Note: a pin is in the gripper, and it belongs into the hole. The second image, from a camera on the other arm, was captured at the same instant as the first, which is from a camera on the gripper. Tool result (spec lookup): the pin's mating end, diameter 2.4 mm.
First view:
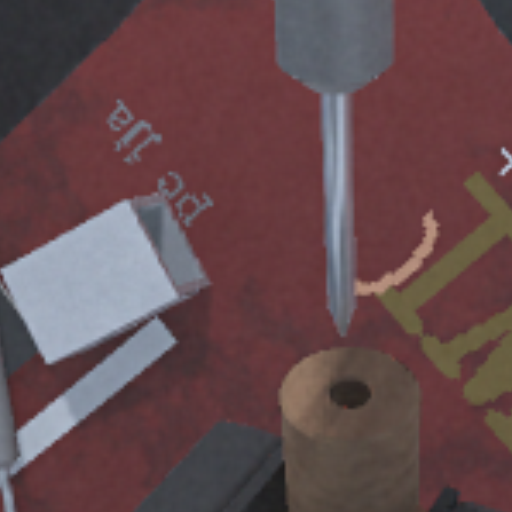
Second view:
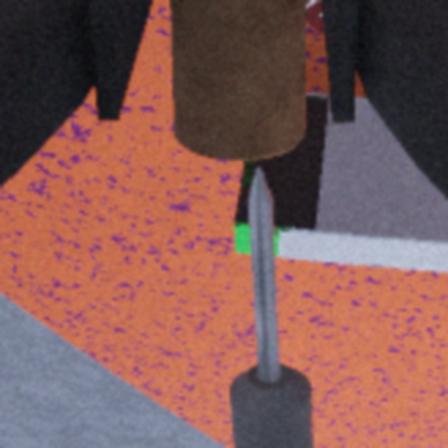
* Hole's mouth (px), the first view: (350, 391)
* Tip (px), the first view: (342, 336)
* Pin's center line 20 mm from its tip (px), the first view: (337, 140)
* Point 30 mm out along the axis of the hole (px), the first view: (343, 109)
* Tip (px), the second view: (258, 167)
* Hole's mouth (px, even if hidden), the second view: (239, 136)
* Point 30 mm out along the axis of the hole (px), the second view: (244, 398)
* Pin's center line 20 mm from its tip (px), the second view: (267, 334)
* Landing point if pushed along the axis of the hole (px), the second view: (258, 127)
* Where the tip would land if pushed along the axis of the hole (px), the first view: (343, 370)
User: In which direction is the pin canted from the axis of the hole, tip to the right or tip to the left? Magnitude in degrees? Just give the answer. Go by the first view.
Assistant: 0.1° right
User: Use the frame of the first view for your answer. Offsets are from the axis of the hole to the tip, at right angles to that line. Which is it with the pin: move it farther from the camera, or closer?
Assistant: Move it closer to the camera, 2.7 mm.
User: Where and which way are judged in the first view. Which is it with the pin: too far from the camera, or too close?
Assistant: Too far from the camera, 2.7 mm.
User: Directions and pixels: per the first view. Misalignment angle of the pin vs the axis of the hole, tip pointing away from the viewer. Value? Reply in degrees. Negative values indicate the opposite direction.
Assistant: -4.3
